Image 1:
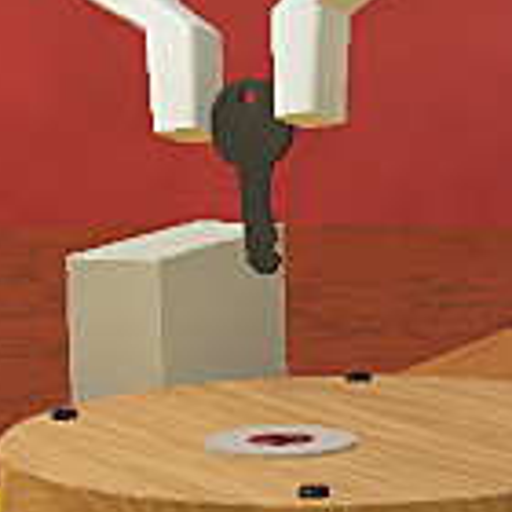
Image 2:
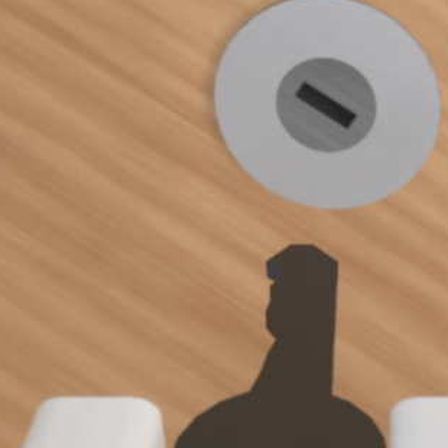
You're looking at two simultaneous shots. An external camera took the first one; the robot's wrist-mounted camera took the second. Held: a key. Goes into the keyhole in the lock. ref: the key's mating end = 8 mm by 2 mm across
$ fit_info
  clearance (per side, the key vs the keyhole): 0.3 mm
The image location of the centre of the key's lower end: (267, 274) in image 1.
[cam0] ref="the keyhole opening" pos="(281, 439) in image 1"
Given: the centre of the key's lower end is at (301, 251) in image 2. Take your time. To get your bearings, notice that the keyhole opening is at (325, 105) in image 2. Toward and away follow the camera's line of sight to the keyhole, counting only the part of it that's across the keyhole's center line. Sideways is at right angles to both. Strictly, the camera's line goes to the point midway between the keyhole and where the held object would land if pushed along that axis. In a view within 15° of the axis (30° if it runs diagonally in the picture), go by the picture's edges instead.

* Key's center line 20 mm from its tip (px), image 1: (257, 178)
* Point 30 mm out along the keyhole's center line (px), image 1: (278, 295)
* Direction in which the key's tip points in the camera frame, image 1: [0.10, 0.99, 0.00]
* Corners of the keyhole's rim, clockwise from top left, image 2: (304, 80), (357, 114), (347, 129), (294, 95)
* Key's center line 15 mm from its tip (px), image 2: (292, 347)
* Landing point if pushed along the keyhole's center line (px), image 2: (349, 120)
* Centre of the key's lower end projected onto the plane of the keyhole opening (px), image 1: (271, 436)
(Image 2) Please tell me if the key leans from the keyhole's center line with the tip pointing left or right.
Left
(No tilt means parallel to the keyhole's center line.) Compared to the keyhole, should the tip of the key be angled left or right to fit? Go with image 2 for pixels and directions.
Right.
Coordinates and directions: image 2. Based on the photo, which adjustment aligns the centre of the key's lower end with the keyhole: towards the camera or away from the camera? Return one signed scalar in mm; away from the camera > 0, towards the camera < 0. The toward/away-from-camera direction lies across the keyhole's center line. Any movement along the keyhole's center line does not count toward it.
-0.7
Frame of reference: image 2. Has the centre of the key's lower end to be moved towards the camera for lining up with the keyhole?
Yes
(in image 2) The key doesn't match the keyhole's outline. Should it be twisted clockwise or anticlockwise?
clockwise
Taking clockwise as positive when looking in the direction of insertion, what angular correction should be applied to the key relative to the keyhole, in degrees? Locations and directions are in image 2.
31.8°
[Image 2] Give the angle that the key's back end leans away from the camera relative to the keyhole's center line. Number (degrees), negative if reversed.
1.9
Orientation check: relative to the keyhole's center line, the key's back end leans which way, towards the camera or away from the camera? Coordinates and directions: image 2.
Away
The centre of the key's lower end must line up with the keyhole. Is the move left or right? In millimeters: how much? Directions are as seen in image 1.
2.0 mm right
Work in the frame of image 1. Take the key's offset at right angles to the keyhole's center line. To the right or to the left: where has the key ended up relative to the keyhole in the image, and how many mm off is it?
To the left, 2.0 mm
